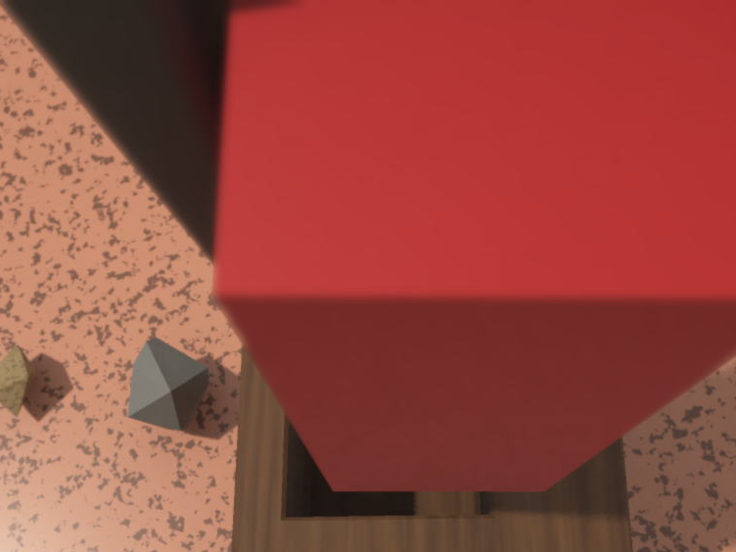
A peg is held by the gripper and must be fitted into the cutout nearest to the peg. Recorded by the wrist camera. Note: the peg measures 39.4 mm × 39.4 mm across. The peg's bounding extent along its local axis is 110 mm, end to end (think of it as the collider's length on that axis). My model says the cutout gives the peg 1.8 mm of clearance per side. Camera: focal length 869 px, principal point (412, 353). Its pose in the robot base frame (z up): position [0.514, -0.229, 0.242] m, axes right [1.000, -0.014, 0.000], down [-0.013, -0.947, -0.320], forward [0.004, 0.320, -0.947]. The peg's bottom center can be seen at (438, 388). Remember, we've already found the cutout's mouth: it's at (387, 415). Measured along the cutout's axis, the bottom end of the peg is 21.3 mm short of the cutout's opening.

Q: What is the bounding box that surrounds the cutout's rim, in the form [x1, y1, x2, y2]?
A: [284, 321, 491, 516]
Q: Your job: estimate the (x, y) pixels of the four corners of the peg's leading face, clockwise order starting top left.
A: (338, 291), (536, 292), (544, 491), (333, 491)
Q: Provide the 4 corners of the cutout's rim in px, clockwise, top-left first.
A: (291, 323), (482, 321), (491, 514), (284, 516)
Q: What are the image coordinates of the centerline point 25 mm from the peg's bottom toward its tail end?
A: (444, 353)
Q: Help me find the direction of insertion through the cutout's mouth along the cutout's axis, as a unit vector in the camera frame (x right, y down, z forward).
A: [0.00, 0.32, 0.95]
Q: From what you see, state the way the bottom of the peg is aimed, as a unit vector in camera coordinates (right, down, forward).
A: [-0.02, 0.27, 0.96]
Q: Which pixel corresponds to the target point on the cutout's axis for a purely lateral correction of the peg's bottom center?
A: (384, 387)
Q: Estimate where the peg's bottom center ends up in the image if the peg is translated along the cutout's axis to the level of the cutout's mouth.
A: (435, 416)
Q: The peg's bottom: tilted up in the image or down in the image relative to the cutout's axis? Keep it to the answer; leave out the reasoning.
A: up
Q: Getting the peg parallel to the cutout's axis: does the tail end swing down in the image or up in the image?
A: up
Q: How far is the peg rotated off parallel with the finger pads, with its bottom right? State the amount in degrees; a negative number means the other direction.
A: -1
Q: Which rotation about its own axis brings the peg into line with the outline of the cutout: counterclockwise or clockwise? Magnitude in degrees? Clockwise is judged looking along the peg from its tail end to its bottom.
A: 1° counterclockwise
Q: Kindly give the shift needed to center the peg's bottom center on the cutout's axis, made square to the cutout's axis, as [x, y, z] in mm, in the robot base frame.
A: [-10.3, 0.4, 0.0]
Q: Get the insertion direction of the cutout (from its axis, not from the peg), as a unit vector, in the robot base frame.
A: [0.00, 0.00, -1.00]
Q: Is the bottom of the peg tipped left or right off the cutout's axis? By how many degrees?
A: 1° left
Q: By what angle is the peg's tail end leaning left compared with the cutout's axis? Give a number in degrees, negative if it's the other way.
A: -1
